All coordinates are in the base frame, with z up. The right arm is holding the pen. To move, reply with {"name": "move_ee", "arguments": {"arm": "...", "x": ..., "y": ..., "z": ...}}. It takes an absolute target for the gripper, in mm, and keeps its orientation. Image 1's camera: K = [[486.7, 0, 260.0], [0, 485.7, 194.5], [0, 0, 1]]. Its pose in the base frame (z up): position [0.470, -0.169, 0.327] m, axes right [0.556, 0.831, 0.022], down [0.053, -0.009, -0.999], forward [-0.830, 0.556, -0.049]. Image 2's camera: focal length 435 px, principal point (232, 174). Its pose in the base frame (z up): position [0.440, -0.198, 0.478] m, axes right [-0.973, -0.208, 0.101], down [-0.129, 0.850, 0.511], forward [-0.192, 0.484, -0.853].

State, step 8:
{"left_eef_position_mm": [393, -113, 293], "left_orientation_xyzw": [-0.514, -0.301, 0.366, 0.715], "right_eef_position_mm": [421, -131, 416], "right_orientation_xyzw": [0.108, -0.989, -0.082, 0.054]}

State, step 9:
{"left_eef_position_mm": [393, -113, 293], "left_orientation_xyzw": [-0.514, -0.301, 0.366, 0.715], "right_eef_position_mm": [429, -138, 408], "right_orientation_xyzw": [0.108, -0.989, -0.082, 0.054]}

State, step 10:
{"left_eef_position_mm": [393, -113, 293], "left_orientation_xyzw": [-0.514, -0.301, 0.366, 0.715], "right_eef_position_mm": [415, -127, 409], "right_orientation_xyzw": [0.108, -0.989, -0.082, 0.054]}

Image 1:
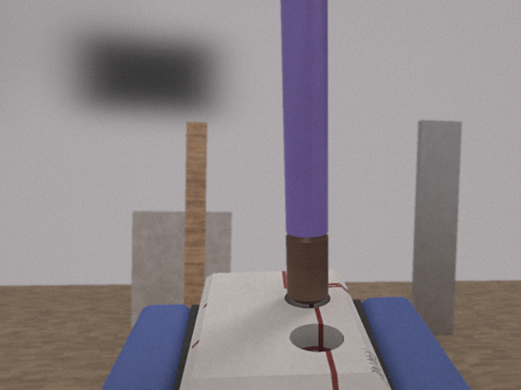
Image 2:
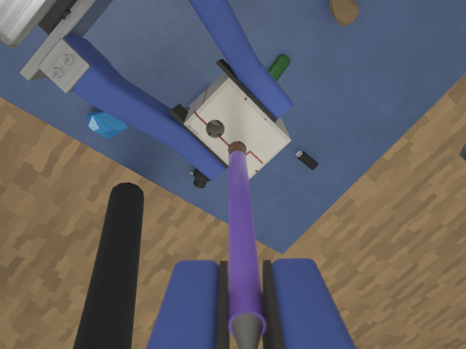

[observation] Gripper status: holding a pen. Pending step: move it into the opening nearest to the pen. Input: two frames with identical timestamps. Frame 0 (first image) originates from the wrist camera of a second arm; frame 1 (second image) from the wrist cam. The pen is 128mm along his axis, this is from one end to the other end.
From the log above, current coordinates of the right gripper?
[415, -127, 409]
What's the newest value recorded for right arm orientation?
[0.108, -0.989, -0.082, 0.054]
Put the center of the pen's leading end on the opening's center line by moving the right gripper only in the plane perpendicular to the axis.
{"name": "move_ee", "arguments": {"arm": "right", "x": 415, "y": -127, "z": 409}}
